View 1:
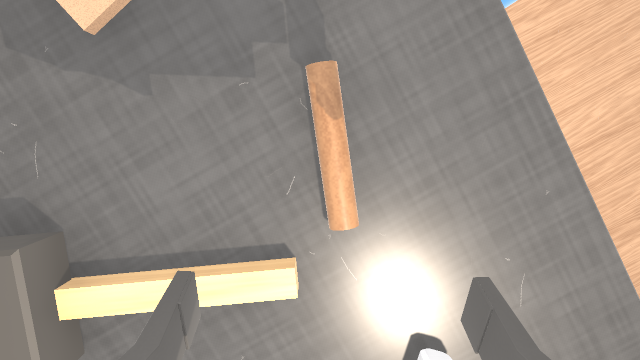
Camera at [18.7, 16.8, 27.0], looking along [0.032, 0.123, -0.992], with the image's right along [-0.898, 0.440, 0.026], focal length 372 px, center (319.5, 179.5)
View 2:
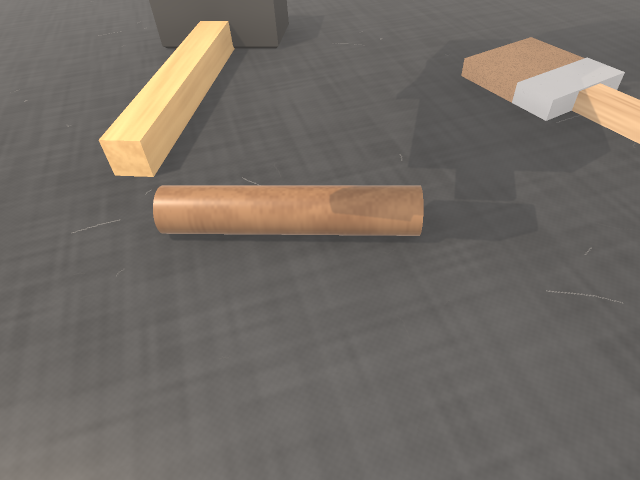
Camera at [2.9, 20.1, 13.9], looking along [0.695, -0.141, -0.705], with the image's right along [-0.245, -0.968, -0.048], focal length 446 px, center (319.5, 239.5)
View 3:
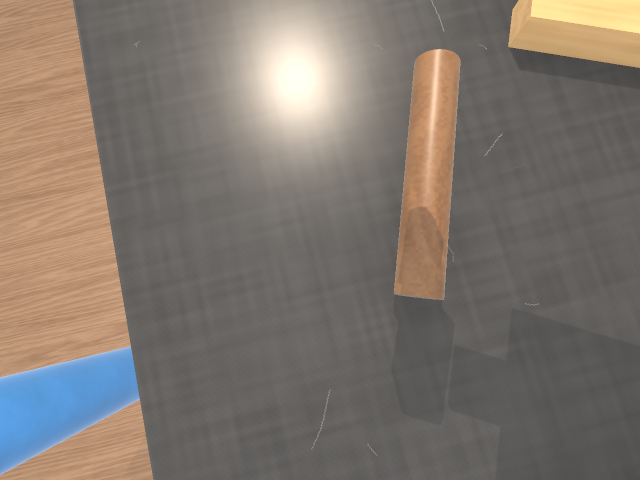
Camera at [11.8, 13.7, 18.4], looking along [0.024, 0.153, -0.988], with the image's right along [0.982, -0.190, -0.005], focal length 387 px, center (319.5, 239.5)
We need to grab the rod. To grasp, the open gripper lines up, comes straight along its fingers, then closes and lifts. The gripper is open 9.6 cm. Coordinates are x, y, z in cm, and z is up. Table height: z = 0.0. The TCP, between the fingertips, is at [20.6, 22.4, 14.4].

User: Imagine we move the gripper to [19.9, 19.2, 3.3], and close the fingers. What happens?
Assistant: The fingers miss it, and close on air.

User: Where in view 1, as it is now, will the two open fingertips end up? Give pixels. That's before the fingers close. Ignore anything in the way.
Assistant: [234, 172] and [384, 177]

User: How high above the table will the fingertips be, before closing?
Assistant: 3.3 cm
